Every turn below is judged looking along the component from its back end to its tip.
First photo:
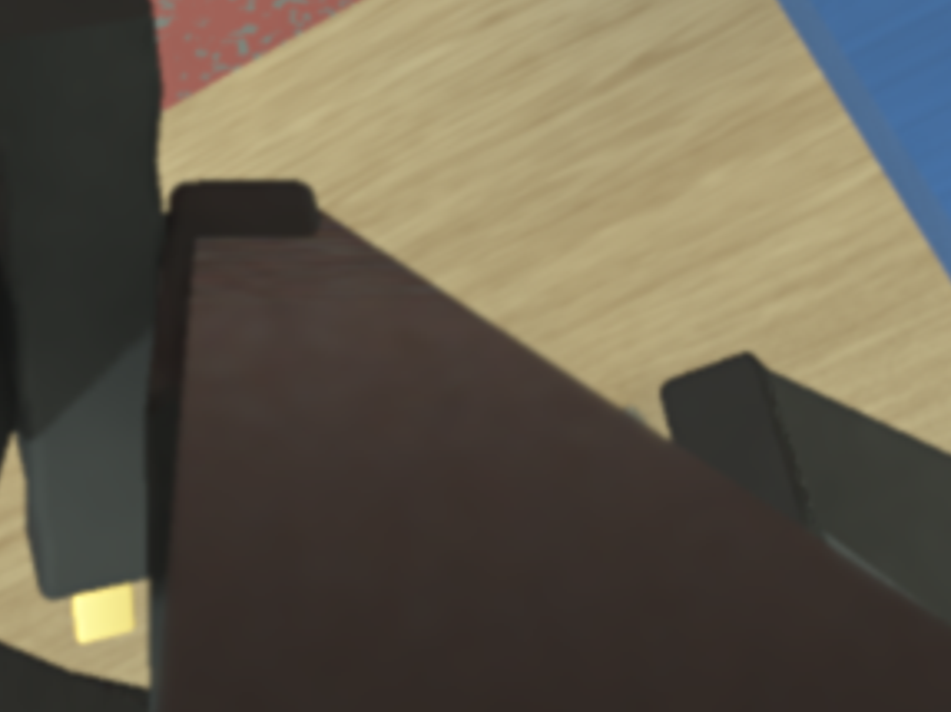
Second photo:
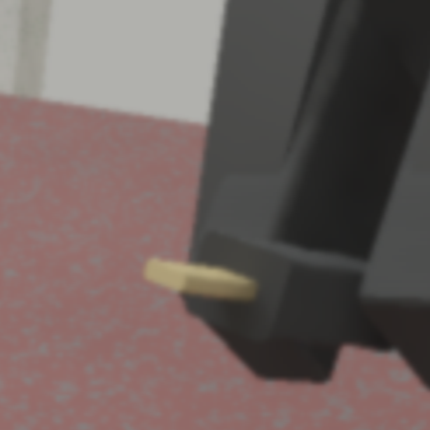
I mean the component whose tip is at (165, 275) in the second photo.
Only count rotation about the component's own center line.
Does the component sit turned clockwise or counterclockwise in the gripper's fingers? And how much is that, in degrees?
counterclockwise, 15.0°
